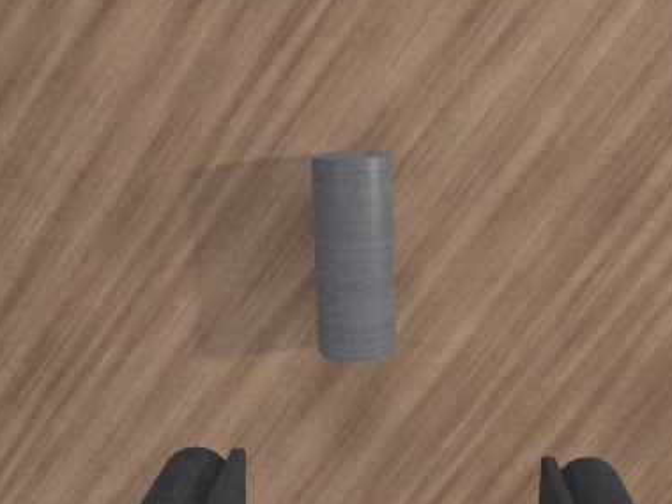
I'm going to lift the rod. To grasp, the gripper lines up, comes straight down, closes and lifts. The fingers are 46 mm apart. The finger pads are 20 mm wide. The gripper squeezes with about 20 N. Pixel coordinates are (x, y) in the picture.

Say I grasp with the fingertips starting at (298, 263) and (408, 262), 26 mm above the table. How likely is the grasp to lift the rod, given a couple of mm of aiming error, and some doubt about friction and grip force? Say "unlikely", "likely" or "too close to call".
too close to call
